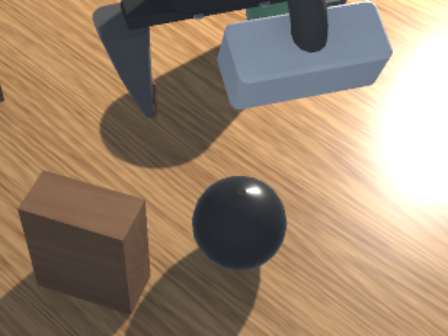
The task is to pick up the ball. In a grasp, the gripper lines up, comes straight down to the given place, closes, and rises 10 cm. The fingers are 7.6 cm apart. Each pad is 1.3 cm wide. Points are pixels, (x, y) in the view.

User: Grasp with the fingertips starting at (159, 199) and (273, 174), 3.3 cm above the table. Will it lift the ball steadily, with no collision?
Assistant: No.
